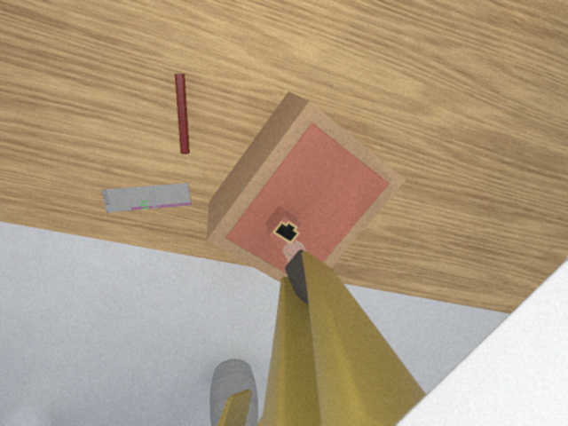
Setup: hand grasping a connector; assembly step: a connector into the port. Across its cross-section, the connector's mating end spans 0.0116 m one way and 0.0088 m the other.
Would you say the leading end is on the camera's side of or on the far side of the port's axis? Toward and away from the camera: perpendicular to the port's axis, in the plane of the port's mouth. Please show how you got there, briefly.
Leading end at (293, 249), port at (286, 232)
Gap along the axis ≈ 10.3 mm
Pushed straight in, it lands at (290, 240)
Its miss has a component of 9.0 px away from the camera
Scale that way ≈ 1.49 px/mm
Offset = 9.0 / 1.49 = 6.0 mm
=> Far side

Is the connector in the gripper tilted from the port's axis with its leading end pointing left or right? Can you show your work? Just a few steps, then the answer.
Leading end at (293, 249)
20 mm back along its center line: (303, 268)
If it were straight, that would be at (300, 267)
The difference has a component of 2.4 px right
At about 1.92 px/mm, that's 2.4 / 1.92 = 1.2 mm
Its tail end leans asin(1.2 / 20) = 3° that way, so its leading end points left
=> Left

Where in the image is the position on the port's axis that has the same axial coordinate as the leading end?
(289, 240)
